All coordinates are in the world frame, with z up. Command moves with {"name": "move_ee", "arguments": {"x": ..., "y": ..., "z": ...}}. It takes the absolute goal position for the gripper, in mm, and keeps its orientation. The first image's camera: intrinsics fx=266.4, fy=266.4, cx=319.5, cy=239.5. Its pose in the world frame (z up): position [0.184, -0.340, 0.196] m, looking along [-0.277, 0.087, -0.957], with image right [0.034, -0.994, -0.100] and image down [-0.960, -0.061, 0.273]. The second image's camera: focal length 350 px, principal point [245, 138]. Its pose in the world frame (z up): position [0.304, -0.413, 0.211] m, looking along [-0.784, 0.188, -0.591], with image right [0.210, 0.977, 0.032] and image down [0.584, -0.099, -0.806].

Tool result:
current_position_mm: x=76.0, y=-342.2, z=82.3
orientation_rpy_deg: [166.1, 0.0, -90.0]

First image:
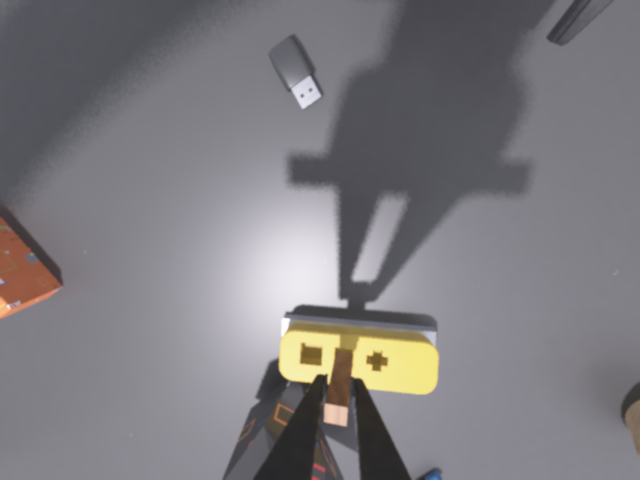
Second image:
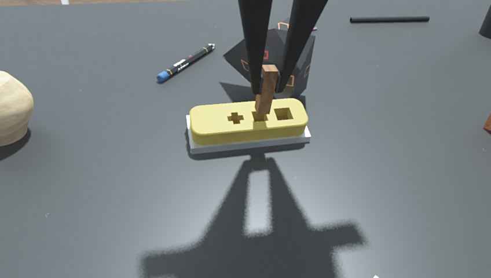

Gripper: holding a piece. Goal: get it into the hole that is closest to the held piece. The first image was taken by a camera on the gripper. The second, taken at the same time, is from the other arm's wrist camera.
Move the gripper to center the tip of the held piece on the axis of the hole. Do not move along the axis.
{"name": "move_ee", "arguments": {"x": 73.0, "y": -342.2, "z": 83.0}}
